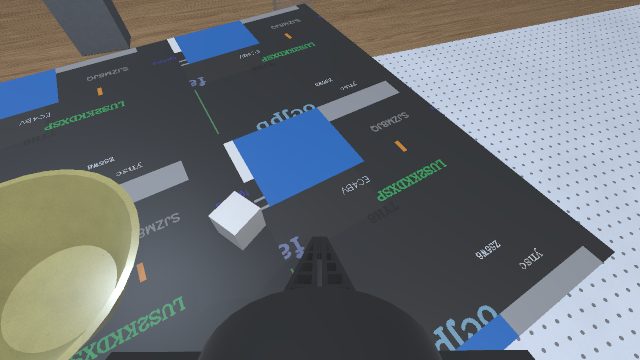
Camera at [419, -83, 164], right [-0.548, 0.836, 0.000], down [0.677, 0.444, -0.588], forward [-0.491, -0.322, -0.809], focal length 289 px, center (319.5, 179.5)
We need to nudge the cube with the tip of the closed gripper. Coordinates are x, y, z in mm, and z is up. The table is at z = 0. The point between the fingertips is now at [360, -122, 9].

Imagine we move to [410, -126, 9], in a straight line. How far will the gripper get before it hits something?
All the way

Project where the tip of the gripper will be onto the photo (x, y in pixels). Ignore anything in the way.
[256, 313]

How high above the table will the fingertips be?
9 mm
